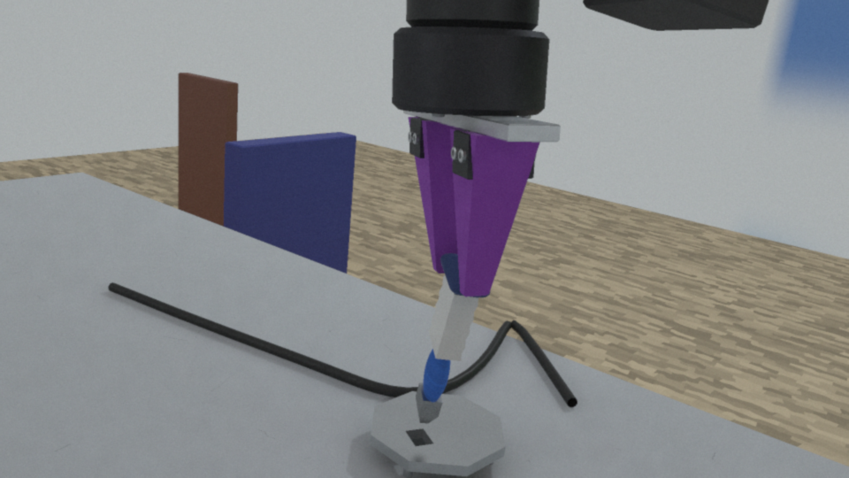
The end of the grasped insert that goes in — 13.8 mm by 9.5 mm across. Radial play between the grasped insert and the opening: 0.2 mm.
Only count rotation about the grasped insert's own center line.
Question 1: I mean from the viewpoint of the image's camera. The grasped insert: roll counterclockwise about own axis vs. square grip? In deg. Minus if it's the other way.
-6
